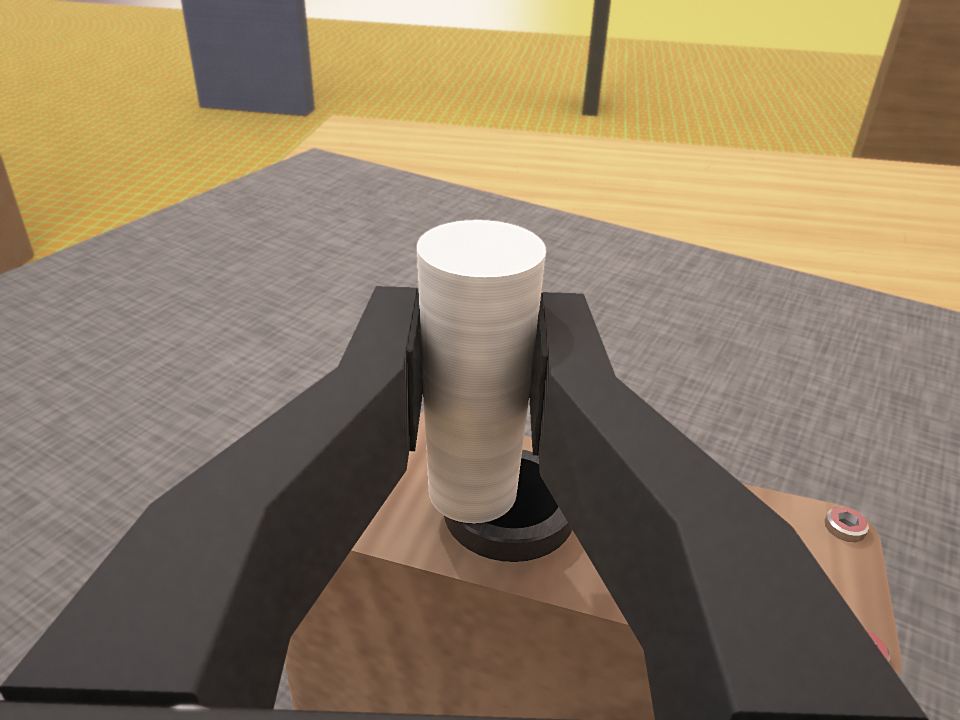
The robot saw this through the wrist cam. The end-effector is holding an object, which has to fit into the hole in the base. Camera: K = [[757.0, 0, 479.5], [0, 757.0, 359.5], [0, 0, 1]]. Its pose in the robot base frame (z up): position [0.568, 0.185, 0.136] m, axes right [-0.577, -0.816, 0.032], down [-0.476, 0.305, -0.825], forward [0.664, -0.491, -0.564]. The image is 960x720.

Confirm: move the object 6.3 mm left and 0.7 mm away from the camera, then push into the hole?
Not yet. That move goes the wrong way. Move the object 6.3 mm right and 0.7 mm away from the camera. Then slide it straight in.

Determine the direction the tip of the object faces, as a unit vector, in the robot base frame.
[0.00, 0.00, -1.00]

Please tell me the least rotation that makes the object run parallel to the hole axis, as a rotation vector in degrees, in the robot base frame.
[0, 0, 0]

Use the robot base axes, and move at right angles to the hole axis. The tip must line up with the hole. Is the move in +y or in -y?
-y
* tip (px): [472, 490]
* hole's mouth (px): [510, 490]
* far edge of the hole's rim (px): [511, 456]
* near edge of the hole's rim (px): [509, 528]
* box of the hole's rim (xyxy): [460, 456, 561, 528]
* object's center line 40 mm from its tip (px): [480, 278]

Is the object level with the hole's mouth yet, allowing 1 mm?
yes
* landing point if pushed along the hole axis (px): [472, 491]
